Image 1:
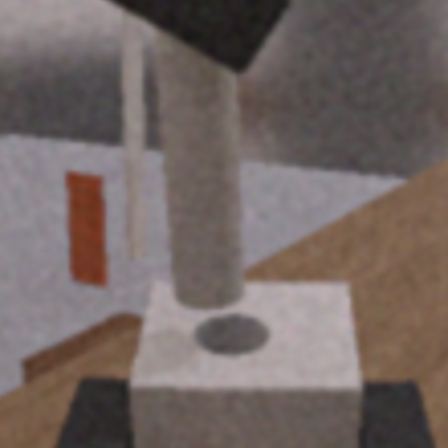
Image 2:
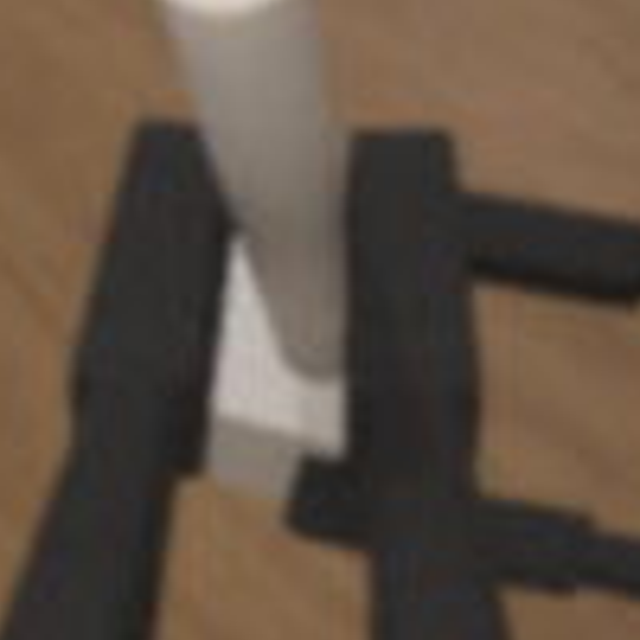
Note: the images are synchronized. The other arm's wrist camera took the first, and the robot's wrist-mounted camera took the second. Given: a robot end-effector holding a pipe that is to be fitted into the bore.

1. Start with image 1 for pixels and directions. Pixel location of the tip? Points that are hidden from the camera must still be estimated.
(209, 292)
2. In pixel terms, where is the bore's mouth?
(231, 334)
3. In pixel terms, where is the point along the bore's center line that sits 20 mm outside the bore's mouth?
(229, 209)
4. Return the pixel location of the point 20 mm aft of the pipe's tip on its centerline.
(201, 159)
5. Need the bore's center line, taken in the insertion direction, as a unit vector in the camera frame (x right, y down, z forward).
[-0.01, 0.94, 0.34]
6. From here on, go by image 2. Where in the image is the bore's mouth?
(327, 337)
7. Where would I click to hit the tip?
(320, 343)
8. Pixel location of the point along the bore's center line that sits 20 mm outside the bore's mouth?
(322, 286)
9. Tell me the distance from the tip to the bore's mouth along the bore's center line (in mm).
7.1 mm
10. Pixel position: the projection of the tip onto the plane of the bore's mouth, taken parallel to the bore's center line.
(322, 359)
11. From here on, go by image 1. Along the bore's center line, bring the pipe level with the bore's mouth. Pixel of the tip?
(210, 335)
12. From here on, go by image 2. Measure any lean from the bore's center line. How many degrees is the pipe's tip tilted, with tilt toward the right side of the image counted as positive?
2°
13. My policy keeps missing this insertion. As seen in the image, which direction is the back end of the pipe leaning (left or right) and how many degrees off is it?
Left, 2 degrees
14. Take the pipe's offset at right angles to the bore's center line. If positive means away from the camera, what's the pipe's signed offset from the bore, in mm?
-2.9 mm
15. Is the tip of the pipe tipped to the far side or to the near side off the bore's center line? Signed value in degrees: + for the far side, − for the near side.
1
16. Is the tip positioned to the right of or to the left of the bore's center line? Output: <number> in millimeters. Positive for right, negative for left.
-0.8
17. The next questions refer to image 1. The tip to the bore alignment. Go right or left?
Right
